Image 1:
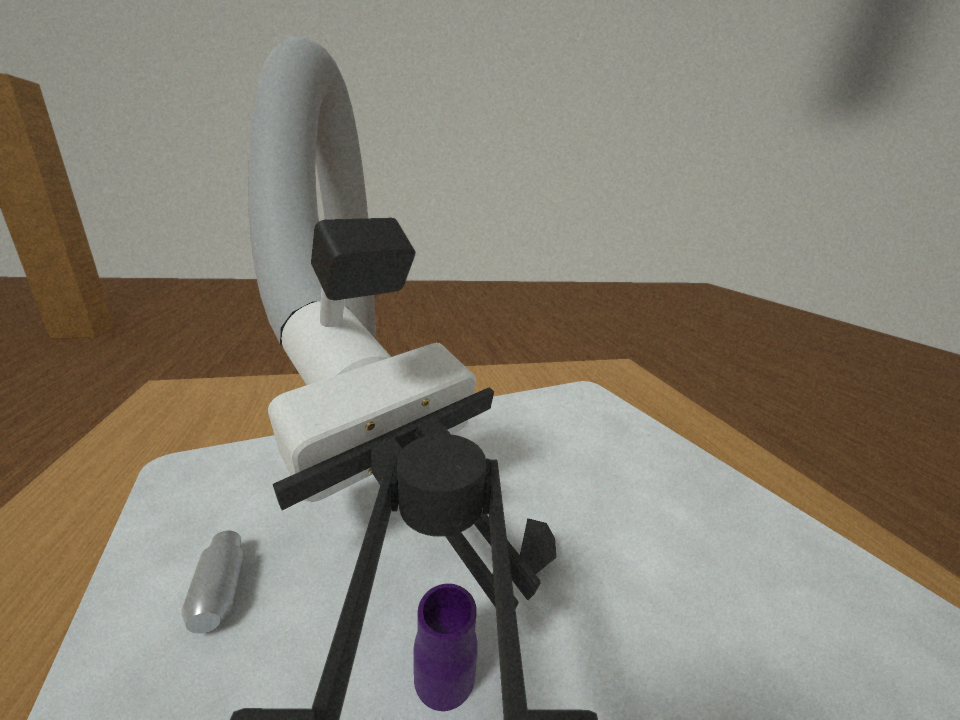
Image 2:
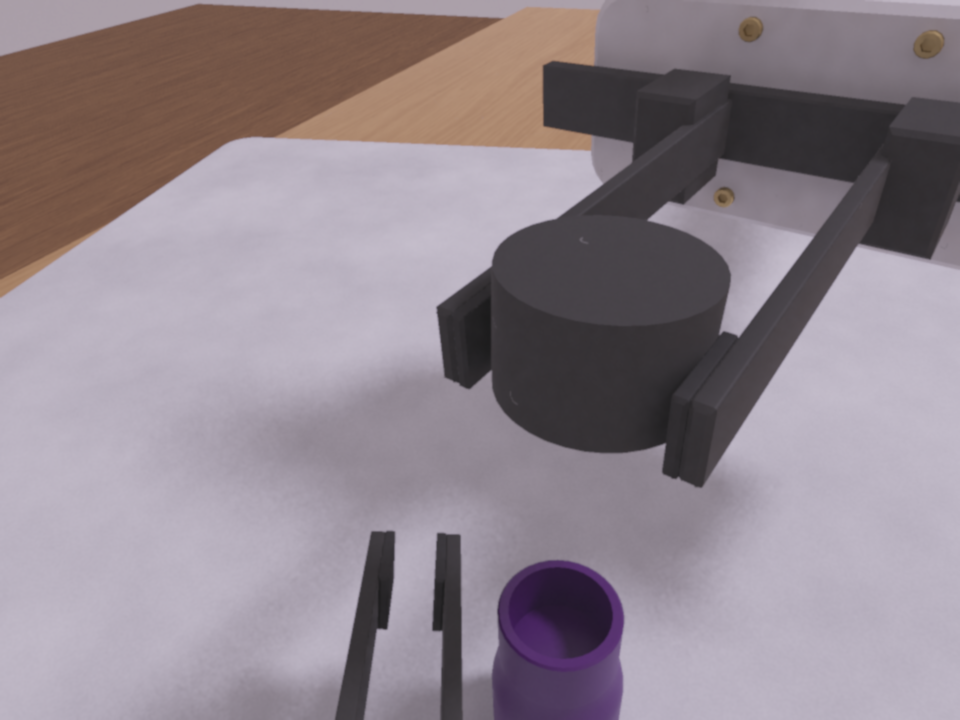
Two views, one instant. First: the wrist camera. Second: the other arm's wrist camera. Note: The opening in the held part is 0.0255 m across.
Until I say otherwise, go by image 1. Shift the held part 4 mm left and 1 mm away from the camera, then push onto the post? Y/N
No. That move goes the wrong way. Shift the held part 4 mm right and 1 mm away from the camera. Then push it straight on.
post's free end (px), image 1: (447, 609)
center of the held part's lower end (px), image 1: (441, 502)
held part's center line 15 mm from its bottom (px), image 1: (441, 469)
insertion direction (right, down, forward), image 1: [-0.06, 0.92, 0.38]
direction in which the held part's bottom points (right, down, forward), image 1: [-0.05, 0.91, 0.42]
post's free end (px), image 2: (560, 610)
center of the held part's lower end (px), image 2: (595, 383)
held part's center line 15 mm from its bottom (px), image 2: (606, 290)
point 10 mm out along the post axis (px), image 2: (561, 577)
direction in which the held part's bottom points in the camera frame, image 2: [0.01, 0.82, 0.58]
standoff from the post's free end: 56 mm
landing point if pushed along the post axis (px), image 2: (578, 617)
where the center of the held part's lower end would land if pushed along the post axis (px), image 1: (438, 610)
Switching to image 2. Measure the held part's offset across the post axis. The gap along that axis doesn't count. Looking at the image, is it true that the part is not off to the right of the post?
No
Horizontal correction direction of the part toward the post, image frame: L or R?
L
